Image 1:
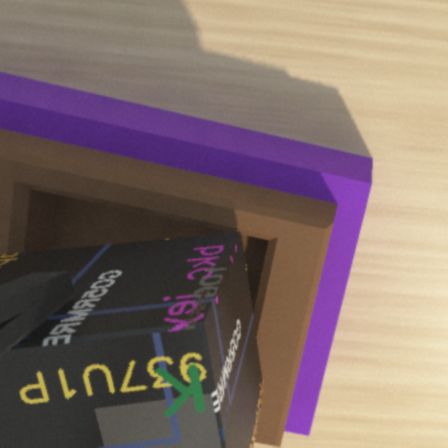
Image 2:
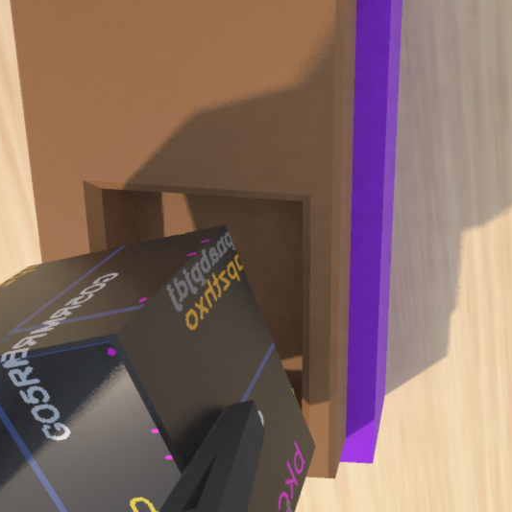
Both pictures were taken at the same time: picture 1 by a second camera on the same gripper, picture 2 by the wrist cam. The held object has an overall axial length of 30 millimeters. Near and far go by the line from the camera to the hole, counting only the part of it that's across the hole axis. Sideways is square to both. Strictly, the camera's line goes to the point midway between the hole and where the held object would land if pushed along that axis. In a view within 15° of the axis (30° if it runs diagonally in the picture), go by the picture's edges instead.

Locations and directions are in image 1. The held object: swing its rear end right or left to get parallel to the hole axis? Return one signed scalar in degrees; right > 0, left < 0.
-6
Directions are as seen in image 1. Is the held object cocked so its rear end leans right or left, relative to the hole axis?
right
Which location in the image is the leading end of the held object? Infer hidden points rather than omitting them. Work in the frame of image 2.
[181, 359]
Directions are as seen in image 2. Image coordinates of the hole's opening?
[203, 318]
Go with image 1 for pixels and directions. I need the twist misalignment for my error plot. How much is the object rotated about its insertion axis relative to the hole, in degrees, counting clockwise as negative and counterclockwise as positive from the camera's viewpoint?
17°
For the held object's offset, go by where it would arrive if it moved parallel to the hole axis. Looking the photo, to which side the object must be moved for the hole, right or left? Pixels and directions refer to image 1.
Left
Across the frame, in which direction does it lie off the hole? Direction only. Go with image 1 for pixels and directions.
right
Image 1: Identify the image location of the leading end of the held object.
[129, 326]
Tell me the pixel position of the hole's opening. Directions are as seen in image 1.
[134, 299]
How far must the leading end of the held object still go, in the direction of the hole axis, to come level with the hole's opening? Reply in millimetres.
9.1 mm
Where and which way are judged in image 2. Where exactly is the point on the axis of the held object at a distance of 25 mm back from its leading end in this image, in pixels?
[90, 480]
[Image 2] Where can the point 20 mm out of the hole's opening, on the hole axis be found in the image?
[147, 381]
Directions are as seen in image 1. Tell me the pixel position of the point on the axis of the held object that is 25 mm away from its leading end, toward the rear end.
[63, 428]
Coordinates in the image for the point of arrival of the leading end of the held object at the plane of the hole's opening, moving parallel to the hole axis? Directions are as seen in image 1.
[149, 302]
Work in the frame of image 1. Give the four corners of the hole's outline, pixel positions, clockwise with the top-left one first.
[23, 191], [266, 243], [234, 396], [7, 353]
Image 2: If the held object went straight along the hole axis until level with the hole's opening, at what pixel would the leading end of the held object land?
[204, 333]
